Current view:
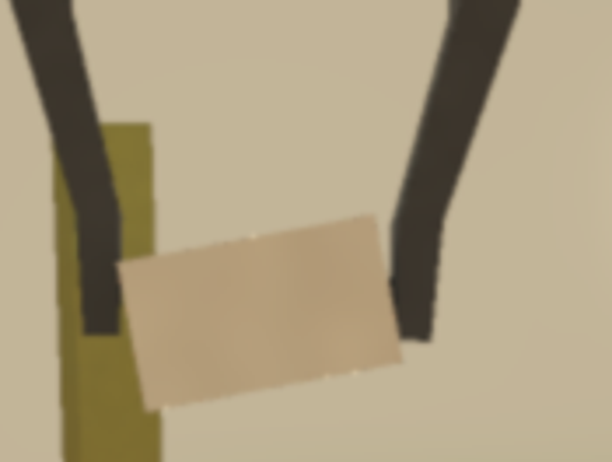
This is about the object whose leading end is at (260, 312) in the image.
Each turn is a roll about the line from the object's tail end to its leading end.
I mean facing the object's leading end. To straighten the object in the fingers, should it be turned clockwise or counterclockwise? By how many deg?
Clockwise, 12°
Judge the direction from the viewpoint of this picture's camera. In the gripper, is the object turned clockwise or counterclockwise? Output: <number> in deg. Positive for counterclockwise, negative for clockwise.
+12
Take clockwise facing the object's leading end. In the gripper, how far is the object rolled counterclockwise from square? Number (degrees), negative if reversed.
+12
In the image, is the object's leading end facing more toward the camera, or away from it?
Toward
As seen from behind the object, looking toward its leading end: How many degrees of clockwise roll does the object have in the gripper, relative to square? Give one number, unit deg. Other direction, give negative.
+12
